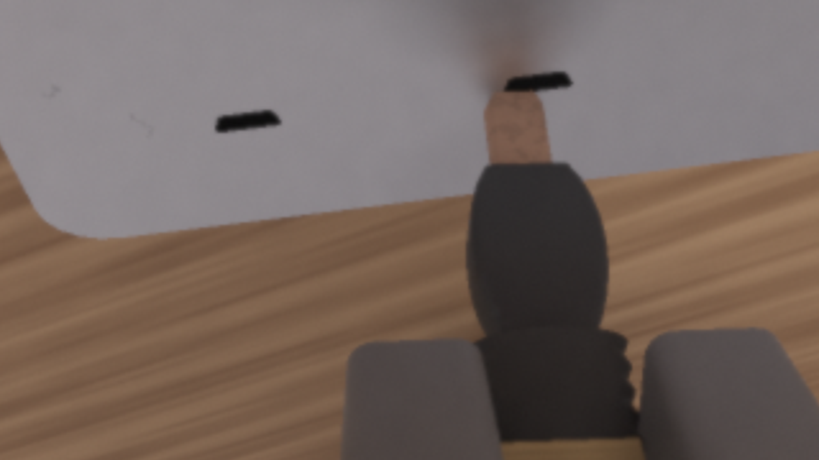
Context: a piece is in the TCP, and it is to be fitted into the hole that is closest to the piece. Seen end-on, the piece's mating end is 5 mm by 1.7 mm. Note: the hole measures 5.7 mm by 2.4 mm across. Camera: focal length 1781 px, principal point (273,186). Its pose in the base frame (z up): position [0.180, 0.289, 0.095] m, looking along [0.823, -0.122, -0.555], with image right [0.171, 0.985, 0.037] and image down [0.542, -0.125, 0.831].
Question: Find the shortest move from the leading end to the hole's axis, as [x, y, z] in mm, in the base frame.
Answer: [-1.3, 2.1, 0.0]
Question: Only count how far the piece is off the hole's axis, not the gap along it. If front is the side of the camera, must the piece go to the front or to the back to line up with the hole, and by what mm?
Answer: To the front, 1 mm.
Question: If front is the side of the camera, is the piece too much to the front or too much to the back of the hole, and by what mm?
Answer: Too much to the back, 1 mm.
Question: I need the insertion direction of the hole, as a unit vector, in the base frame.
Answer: [0.00, 0.00, -1.00]
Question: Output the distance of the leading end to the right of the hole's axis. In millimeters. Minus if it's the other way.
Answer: -2
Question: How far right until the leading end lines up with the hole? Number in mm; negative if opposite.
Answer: 2
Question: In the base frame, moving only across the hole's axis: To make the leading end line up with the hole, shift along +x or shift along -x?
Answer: -x
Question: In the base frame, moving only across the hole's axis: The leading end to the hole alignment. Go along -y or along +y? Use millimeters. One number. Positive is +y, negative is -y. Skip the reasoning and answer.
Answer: 2
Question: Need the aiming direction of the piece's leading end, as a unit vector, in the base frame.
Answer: [0.03, 0.00, -1.00]
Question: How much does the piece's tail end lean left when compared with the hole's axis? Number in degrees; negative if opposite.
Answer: 0
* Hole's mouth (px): (537,82)
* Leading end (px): (513,97)
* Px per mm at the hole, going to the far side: 7.2
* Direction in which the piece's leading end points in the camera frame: [-0.03, -0.82, 0.58]
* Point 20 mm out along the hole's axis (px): (569,294)
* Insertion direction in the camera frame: [-0.04, -0.83, 0.56]
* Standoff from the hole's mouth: 0 mm
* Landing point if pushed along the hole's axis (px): (513,95)
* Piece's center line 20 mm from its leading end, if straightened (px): (542,308)
